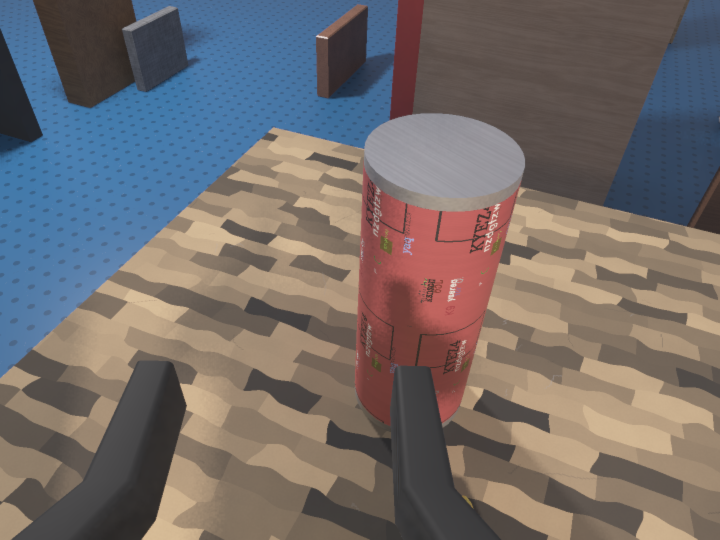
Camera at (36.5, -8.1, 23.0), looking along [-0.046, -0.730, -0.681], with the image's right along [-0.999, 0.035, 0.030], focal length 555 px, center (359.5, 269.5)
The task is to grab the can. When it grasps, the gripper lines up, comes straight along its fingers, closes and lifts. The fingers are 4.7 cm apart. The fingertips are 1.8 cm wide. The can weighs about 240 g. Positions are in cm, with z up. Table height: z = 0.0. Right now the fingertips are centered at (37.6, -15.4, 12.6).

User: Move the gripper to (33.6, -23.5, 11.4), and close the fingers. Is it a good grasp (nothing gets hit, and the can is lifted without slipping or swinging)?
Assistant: No.

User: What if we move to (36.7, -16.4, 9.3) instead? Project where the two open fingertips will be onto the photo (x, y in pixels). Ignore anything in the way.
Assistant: (243, 426) and (413, 429)

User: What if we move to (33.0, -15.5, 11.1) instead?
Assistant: (383, 419) and (573, 422)

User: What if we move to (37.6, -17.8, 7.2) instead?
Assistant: (227, 423) and (374, 425)

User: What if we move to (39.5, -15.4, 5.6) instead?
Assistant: (159, 520) and (313, 522)

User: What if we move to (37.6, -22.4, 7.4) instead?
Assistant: (243, 312) and (368, 315)

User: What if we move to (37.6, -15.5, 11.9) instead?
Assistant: (184, 402) and (388, 406)

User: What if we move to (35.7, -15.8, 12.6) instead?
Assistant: (267, 373) and (473, 377)

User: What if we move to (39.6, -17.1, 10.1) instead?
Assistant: (135, 389) and (307, 392)
